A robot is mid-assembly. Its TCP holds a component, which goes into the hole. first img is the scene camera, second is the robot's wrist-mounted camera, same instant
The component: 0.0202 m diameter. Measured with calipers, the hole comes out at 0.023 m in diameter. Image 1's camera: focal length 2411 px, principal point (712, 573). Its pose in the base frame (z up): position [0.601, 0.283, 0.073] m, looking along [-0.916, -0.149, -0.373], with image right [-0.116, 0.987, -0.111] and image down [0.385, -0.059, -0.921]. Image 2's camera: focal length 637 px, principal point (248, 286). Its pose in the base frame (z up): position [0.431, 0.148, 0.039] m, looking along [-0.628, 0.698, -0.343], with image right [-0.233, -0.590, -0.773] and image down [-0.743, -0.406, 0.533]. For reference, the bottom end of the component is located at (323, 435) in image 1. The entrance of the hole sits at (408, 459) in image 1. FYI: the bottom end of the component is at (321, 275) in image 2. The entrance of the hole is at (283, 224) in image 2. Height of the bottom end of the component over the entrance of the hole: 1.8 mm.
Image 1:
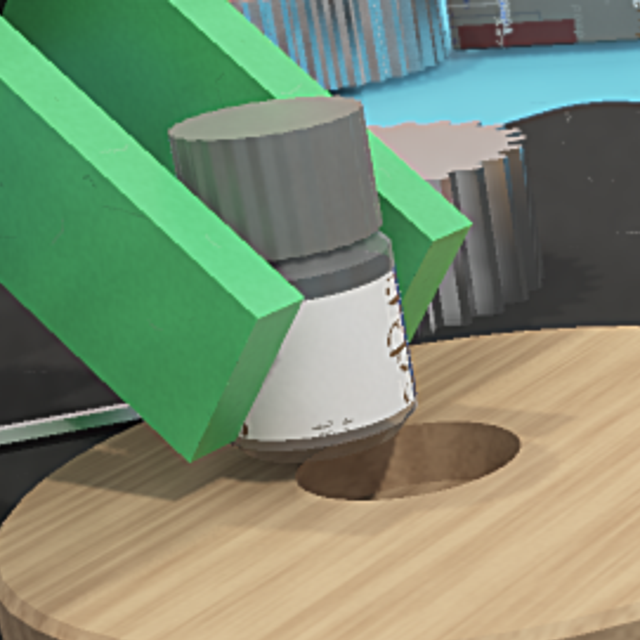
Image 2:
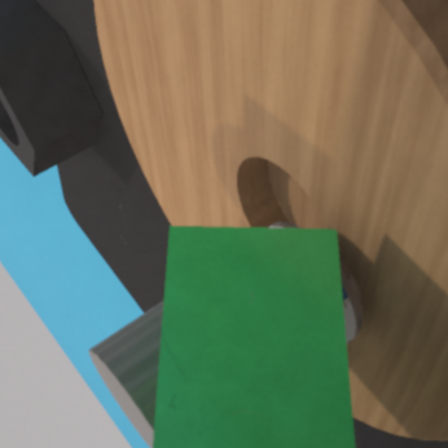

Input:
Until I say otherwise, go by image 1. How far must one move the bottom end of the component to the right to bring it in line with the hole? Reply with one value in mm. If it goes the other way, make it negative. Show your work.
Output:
Leading end at (323, 435), hole at (408, 459)
Gap along the axis ≈ 1.8 mm
Pushed straight in, it lands at (326, 452)
Its miss has a component of 79.3 px to the left
Scale that way ≈ 9.85 px/mm
Offset = 79.3 / 9.85 = 8.1 mm
Answer: +8.1

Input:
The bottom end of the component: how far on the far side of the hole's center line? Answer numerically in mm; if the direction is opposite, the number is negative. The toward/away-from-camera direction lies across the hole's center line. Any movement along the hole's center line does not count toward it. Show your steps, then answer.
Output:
Image 1: leading end at (323, 435), hole at (408, 459)
Image 2: leading end at (321, 275), hole at (283, 224)
Let g be the gap along the axis, d the offset away from image 1's camera, and s the offset to the right in image 1
s ≈ -8.1 mm
In image 1 it looks 3.8 mm out along the axis: 0.95 g + 0.31 d + 0.01 s = 3.8
In image 2 it looks 9.2 mm across the axis (down is positive): 0.93 d - 0.37 s = 9.2
Solving: g = 1.9 mm, d = 6.7 mm
Answer: +6.7

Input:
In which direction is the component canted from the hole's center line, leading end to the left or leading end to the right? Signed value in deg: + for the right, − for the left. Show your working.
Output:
Leading end at (323, 435)
30 mm back along its center line: (271, 148)
If it were straight, that would be at (271, 148)
The difference has a component of 0.0 px to the left
At about 10.26 px/mm, that's 0.0 / 10.26 = 0.0 mm
Its tail end leans asin(0.0 / 30) = 0° that way
Answer: 0

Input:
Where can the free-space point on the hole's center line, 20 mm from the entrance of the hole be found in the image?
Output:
(376, 268)

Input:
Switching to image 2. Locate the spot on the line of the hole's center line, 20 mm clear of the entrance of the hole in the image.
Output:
(177, 294)

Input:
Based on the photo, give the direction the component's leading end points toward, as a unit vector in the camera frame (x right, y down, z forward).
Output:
[0.77, -0.53, 0.34]

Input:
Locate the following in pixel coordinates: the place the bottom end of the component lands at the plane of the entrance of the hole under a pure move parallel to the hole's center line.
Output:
(330, 268)
